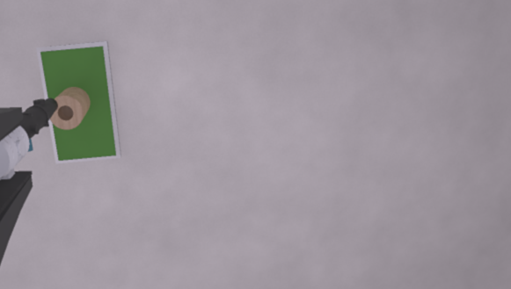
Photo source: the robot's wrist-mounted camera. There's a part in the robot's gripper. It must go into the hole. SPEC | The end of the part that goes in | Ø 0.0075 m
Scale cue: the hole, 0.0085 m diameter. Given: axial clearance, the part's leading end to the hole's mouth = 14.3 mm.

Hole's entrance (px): (65, 113)
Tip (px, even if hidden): (51, 104)
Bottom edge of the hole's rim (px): (66, 120)
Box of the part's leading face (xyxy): [45, 98, 57, 110]
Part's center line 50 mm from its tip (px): (15, 134)
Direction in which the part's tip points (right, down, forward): [0.02, -0.30, 0.96]
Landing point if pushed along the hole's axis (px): (57, 98)
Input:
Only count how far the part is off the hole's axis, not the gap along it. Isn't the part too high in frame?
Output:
Yes
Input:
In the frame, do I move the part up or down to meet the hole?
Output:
down
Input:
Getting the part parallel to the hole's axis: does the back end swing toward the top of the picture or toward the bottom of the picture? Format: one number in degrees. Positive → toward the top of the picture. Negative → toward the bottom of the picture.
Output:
1
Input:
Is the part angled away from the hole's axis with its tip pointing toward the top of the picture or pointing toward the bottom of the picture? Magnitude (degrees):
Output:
Up, 1°
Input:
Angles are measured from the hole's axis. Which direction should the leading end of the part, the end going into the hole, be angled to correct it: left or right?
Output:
left
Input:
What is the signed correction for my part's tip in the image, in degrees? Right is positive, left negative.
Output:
-3°
